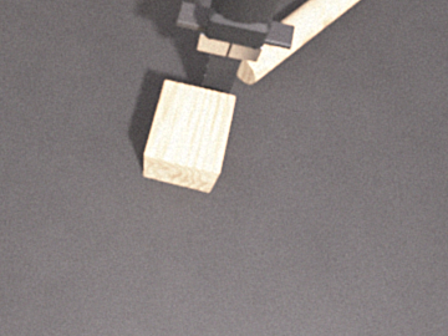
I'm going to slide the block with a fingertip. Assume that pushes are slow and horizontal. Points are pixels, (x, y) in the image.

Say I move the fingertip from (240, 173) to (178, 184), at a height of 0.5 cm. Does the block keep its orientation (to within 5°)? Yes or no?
No
